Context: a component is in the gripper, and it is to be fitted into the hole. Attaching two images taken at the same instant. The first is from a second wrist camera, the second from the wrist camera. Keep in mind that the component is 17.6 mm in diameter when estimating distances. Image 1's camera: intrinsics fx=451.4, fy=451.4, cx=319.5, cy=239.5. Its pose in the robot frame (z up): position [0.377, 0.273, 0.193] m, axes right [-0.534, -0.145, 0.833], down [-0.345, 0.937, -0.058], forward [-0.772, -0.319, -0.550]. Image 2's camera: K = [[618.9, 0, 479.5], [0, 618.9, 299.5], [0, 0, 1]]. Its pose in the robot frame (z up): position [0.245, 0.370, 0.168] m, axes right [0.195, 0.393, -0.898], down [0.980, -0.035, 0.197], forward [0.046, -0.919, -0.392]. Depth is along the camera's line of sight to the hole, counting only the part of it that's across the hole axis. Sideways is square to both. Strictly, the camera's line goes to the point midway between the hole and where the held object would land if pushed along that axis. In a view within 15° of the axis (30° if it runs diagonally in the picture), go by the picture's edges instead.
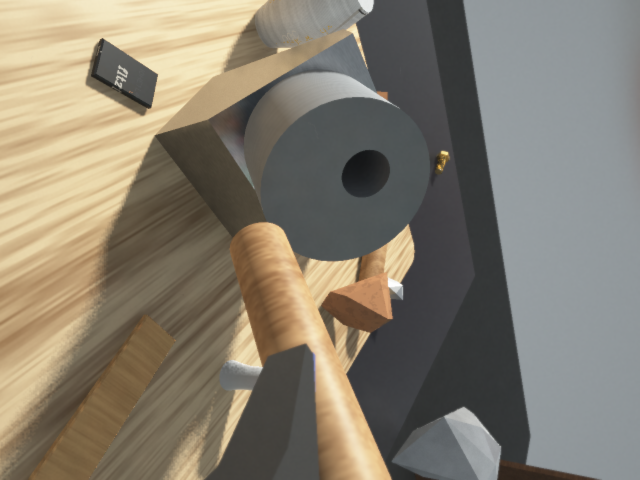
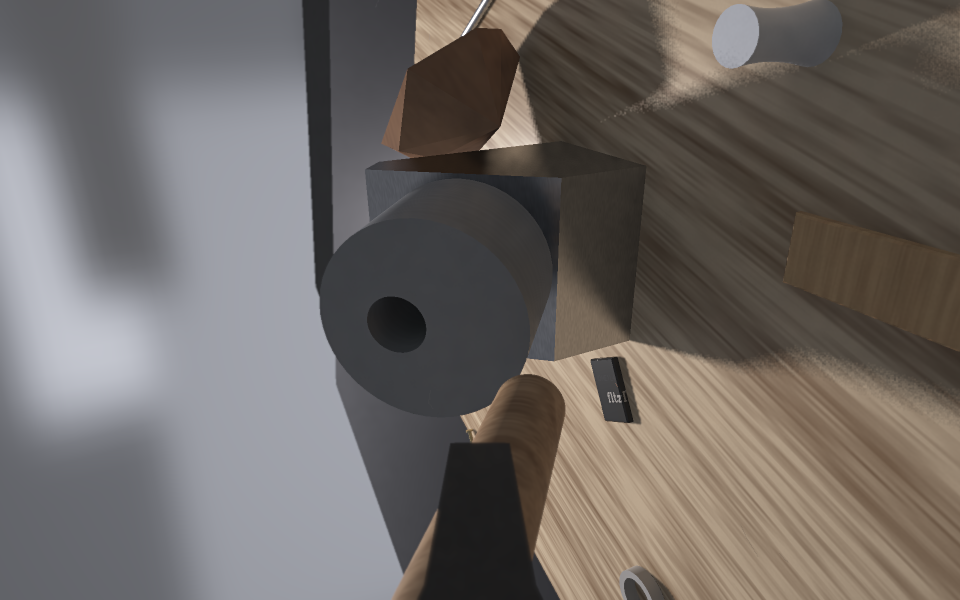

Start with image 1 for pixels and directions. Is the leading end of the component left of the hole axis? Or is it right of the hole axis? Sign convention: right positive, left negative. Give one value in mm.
-41.7
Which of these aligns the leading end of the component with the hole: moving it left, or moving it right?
Right
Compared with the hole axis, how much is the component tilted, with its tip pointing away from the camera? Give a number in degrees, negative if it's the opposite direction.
-10
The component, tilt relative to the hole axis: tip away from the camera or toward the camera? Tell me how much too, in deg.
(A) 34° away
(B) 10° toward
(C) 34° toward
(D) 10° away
B
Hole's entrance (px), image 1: [366, 174]
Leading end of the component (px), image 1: [258, 245]
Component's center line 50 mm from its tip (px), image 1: [308, 386]
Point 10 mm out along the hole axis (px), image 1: [376, 186]
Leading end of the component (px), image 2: [529, 407]
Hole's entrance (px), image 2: [396, 325]
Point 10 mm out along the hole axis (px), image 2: [382, 341]
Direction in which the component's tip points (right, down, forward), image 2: [0.23, -0.25, 0.94]
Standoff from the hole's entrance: 19.0 mm
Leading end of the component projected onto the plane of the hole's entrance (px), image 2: [541, 368]
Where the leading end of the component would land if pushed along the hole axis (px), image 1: [249, 216]
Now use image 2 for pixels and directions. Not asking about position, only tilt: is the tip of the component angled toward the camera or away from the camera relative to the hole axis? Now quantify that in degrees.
Away, 10°
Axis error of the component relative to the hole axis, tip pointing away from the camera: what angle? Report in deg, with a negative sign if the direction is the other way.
10
